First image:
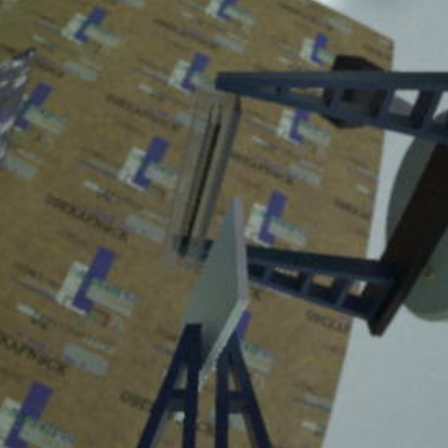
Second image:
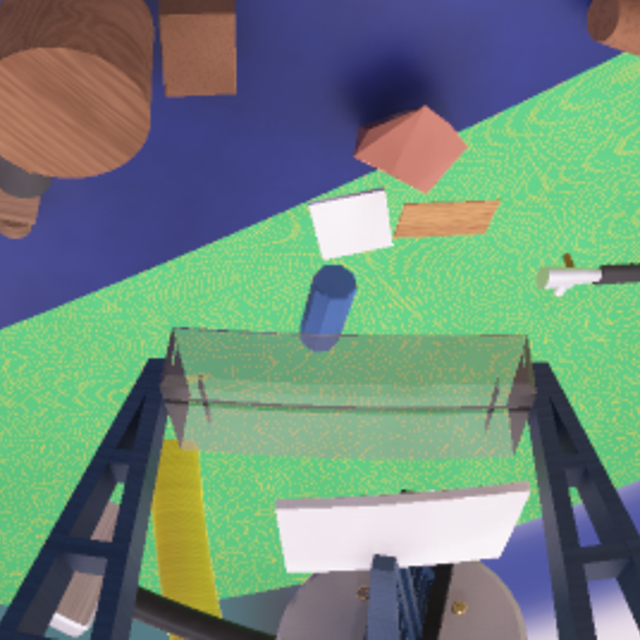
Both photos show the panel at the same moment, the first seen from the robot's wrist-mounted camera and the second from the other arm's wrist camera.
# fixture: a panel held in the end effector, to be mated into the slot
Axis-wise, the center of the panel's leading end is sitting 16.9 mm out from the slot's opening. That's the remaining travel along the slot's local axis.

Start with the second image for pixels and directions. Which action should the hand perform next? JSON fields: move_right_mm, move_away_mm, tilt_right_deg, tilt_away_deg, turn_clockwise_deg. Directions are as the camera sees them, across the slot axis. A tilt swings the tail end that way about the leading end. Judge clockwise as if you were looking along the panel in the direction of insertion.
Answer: {"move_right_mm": -12.1, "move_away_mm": 6.0, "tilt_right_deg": 0, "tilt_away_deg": 1, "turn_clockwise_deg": -5}
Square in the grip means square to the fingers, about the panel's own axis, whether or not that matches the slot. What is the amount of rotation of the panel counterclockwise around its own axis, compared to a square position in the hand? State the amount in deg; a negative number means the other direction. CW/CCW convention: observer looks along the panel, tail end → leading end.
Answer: -17
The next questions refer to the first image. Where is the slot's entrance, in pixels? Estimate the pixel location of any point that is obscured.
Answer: [197, 196]
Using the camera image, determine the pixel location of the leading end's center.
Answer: [208, 263]
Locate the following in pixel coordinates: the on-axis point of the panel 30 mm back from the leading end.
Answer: [207, 338]
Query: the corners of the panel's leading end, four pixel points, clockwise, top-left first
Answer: [233, 194], [241, 196], [188, 319], [180, 317]
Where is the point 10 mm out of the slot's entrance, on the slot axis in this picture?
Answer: [195, 215]
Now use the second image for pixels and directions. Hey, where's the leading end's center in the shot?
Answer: [404, 498]
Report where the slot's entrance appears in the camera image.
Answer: [347, 429]
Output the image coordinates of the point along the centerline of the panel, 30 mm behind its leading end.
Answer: [396, 549]
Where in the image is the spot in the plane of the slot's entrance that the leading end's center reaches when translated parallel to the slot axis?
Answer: [410, 461]
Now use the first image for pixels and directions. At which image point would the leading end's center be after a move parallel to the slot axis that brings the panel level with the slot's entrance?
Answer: [209, 229]
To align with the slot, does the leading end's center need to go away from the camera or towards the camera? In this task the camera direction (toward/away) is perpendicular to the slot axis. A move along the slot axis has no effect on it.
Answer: Towards
